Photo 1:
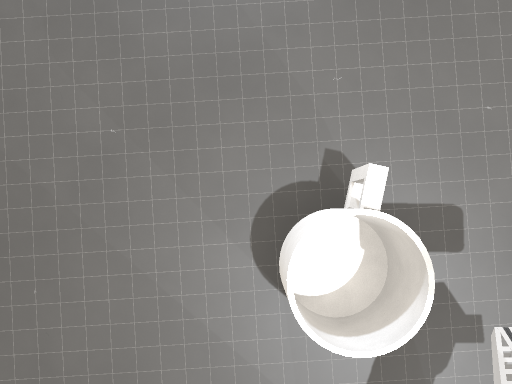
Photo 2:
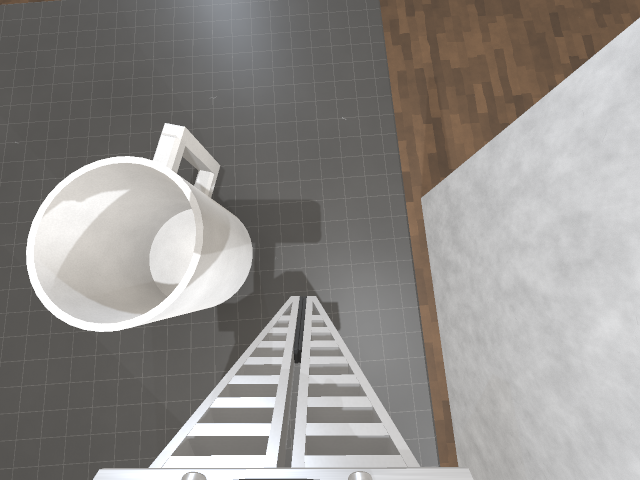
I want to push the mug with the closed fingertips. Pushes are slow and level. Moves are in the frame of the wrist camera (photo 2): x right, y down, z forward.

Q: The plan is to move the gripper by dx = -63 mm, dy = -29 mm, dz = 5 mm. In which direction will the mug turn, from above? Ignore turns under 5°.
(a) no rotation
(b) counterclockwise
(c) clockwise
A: a

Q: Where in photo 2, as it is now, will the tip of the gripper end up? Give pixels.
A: [185, 244]
